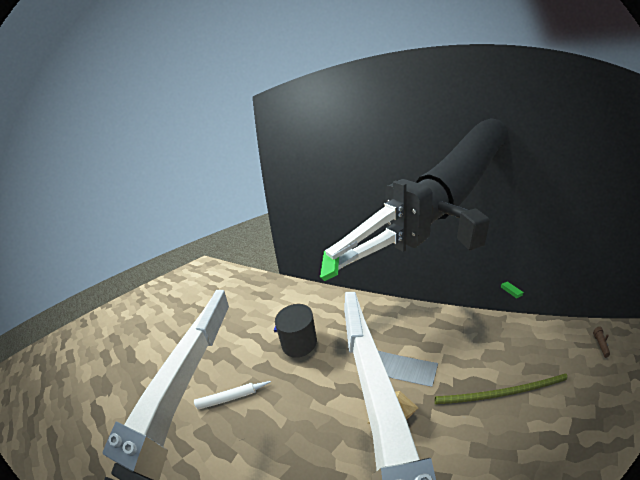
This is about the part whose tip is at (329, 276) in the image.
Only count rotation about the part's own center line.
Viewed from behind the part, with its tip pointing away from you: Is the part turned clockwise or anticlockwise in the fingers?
Clockwise
